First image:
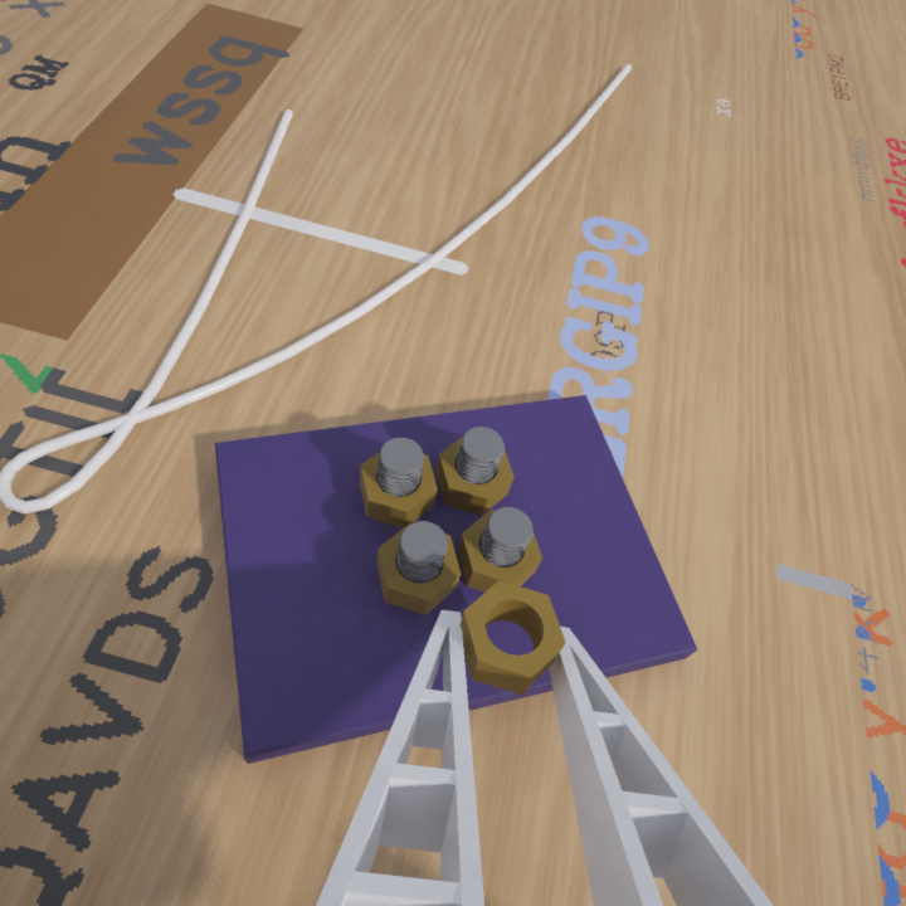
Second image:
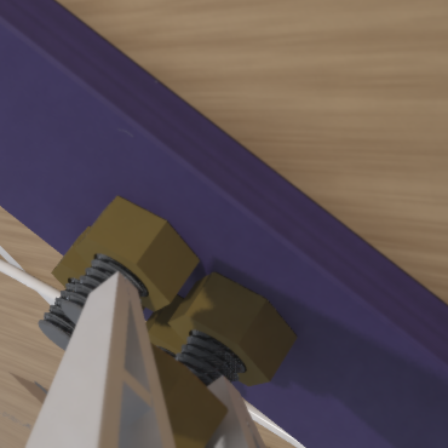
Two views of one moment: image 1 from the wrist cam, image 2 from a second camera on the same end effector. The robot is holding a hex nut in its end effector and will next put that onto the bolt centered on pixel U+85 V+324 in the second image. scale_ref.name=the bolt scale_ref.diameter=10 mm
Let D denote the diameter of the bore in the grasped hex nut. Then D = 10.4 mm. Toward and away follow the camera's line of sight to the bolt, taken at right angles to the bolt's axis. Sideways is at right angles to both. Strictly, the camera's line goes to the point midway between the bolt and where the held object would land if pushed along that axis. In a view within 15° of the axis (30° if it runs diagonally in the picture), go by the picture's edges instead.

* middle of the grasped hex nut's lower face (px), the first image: [505, 646]
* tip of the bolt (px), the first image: [510, 526]
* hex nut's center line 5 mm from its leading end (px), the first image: [510, 635]
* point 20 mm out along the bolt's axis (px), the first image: [532, 476]
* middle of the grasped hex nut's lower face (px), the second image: [169, 367]
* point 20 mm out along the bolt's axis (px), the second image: [4, 436]
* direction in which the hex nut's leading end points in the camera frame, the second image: [0.61, -0.73, 0.32]
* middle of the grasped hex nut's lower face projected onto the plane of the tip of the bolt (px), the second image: [185, 344]
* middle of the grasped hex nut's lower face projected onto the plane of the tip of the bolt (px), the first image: [502, 653]
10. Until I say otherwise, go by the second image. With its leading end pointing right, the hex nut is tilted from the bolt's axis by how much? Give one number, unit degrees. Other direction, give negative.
1
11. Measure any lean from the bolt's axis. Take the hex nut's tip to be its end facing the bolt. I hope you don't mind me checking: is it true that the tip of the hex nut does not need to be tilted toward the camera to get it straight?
Yes
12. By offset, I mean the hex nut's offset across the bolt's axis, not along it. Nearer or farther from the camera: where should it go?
farther
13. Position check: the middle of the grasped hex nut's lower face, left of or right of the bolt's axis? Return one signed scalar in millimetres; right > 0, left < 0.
13
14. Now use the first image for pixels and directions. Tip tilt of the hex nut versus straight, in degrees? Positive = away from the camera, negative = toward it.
-5°
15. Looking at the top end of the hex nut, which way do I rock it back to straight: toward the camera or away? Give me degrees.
Toward the camera, 5°
